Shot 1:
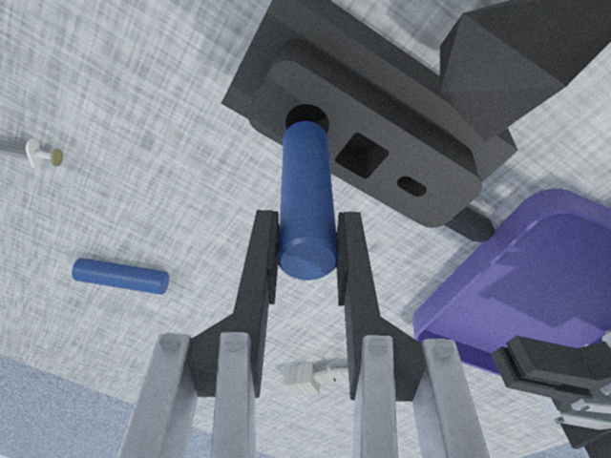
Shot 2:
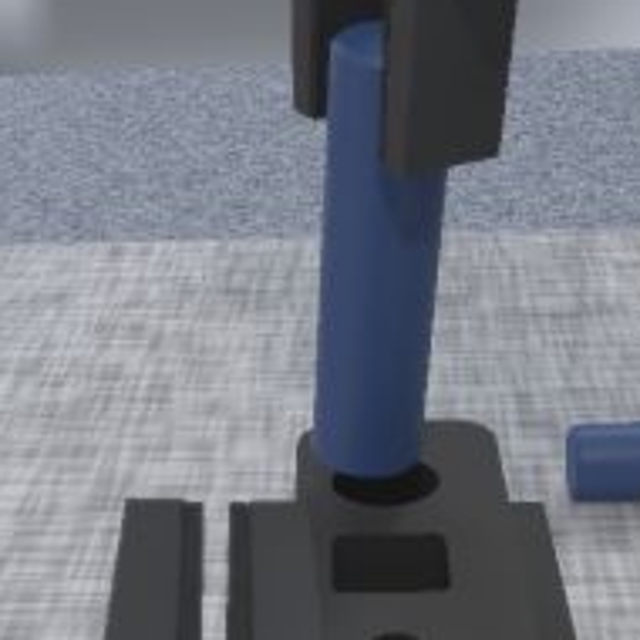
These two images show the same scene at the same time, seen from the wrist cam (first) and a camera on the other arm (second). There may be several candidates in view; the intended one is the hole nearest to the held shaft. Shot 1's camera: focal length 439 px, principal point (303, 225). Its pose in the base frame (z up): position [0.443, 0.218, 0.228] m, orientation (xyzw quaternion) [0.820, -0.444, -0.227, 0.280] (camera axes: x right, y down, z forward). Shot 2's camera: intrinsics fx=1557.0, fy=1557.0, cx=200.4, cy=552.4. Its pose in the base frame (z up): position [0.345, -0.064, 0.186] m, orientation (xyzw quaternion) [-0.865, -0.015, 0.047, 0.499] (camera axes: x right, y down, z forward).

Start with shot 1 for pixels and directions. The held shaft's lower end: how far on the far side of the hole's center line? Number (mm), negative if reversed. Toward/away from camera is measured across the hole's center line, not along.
3.8
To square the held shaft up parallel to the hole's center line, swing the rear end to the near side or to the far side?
far side
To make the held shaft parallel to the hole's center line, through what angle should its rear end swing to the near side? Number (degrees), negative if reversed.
-2
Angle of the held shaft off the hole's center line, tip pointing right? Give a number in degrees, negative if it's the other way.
-7
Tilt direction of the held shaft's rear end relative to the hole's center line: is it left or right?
right
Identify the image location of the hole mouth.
(307, 124)
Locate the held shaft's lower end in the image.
(305, 140)
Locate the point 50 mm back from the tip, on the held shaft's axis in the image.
(307, 213)
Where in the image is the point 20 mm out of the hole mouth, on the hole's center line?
(301, 148)
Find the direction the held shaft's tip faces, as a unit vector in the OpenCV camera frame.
[-0.01, -0.66, 0.75]
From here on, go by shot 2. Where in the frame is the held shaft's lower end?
(366, 452)
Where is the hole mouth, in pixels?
(385, 480)
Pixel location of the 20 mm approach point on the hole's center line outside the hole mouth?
(384, 378)
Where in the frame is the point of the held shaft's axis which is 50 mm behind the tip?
(384, 186)
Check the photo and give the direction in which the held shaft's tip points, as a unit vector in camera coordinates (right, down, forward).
[0.00, 0.80, 0.60]
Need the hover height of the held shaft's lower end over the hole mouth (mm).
6.8 mm
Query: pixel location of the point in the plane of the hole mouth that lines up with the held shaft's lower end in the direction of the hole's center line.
(366, 486)
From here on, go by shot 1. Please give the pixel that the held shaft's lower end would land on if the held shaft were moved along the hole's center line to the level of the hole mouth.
(307, 132)
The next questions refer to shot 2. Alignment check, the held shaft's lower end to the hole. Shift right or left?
right
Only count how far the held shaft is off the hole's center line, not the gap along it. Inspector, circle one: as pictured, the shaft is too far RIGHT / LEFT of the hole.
Left
